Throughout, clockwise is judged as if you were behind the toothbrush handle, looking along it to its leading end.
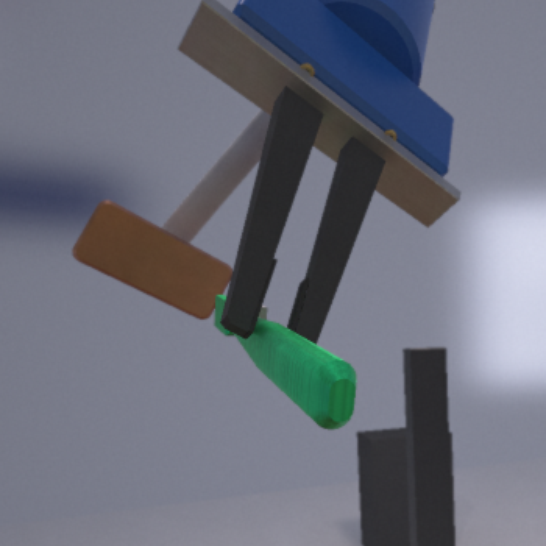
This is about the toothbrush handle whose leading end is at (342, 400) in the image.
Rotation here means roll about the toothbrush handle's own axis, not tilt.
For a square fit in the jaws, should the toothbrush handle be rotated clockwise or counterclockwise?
Counterclockwise
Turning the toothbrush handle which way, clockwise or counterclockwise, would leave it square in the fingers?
Counterclockwise
